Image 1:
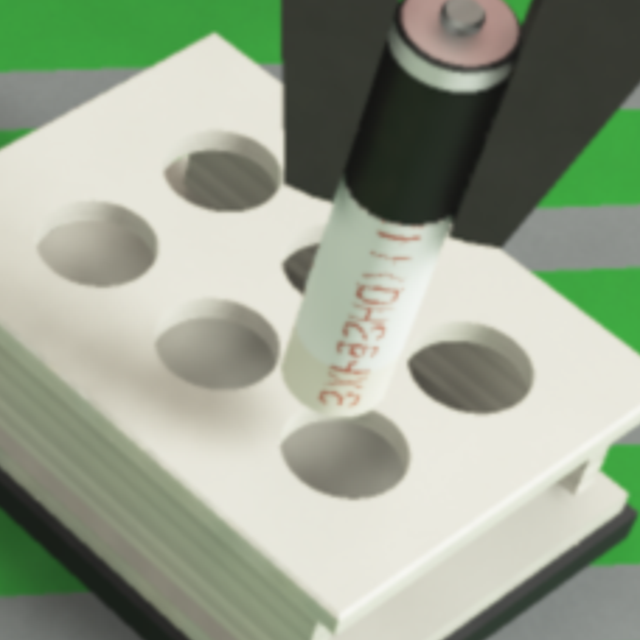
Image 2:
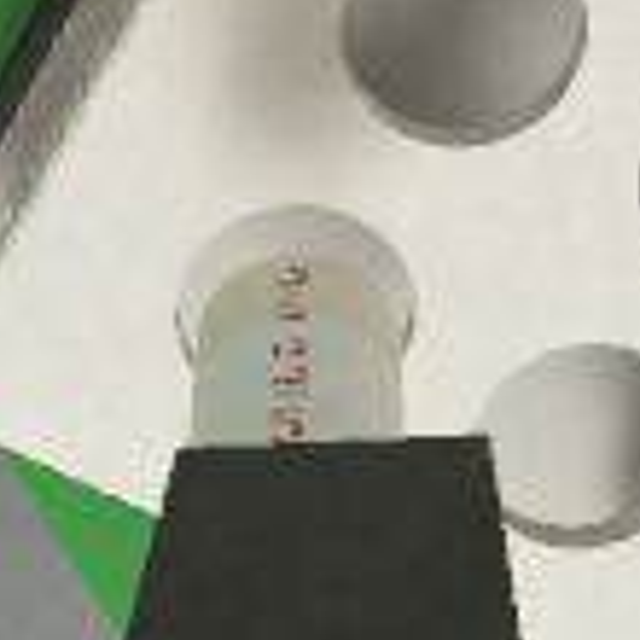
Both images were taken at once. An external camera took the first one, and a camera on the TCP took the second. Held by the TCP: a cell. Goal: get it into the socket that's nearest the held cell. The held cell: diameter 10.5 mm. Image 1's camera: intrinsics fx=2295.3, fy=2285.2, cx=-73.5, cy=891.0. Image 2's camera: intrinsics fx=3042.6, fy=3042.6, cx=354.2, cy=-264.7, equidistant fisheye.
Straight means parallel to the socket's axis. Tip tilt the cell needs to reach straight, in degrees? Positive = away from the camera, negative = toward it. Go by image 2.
+3°

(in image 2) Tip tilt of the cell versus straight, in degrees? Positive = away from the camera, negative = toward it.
-3°

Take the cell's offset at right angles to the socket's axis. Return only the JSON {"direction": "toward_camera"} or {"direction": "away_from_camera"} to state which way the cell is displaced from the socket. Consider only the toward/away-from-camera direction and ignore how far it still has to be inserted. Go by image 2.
{"direction": "toward_camera"}

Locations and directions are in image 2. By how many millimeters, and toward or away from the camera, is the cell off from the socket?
3.1 mm toward the camera.

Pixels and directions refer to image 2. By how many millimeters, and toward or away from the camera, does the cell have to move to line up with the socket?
3.1 mm away from the camera.

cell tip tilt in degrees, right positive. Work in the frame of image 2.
4

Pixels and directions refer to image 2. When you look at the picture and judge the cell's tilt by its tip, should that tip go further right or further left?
The tip should go further left.
